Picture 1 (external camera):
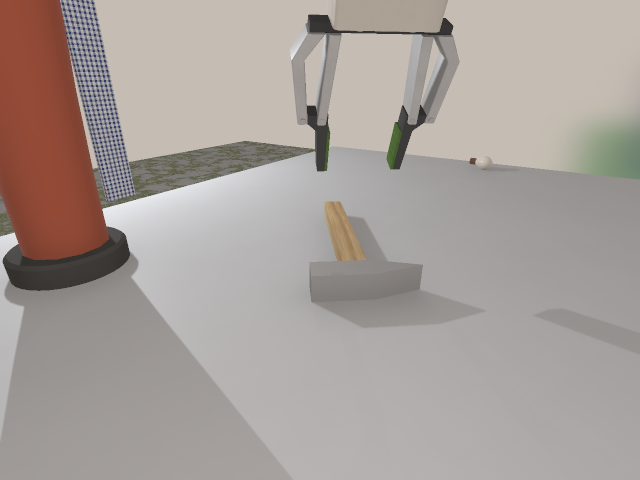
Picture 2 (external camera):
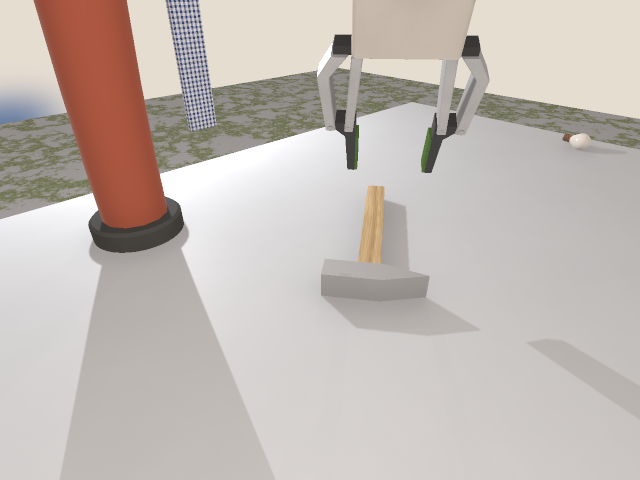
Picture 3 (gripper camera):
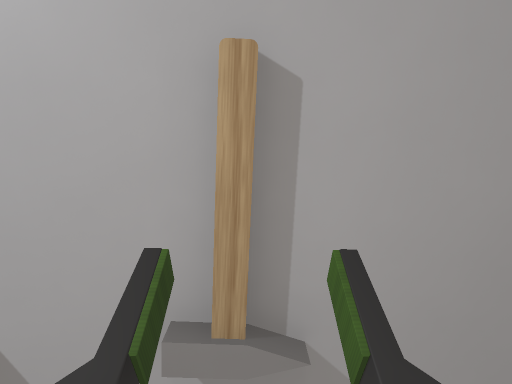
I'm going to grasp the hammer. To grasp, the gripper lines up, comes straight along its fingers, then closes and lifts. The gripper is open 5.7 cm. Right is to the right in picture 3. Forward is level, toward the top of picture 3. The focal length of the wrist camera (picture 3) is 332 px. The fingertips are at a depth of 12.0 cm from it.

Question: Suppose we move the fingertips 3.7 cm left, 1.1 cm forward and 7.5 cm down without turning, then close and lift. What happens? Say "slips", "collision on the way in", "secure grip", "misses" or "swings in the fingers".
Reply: collision on the way in

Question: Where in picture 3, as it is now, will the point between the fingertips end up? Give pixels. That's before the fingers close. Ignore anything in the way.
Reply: (186, 196)

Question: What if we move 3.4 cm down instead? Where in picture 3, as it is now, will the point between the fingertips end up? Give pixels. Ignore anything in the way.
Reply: (251, 236)

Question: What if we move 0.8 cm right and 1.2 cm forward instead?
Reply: (273, 231)
